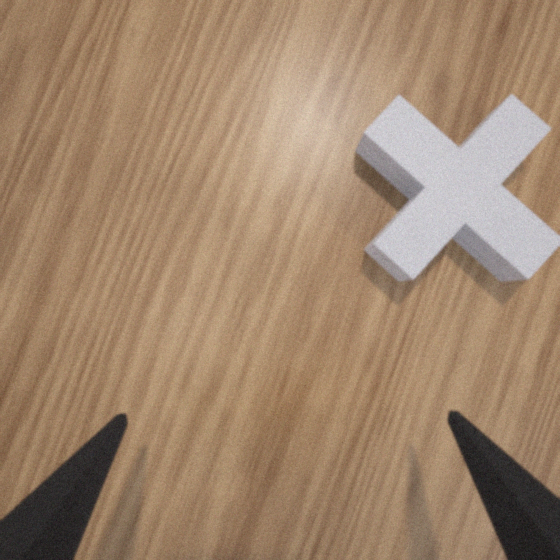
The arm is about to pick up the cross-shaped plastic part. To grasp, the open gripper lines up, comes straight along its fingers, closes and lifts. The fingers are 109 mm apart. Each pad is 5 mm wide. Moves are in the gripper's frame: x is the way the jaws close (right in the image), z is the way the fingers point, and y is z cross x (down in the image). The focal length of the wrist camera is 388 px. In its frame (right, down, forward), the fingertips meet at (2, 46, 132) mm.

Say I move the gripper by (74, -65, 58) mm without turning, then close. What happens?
It's held firmly, and lifts cleanly.

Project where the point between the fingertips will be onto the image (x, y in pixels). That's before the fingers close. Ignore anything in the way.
(461, 191)

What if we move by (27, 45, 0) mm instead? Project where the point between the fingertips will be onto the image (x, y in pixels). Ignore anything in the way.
(359, 508)

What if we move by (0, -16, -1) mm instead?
(286, 380)

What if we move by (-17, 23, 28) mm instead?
(246, 413)

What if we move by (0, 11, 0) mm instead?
(287, 440)

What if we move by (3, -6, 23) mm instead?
(294, 362)
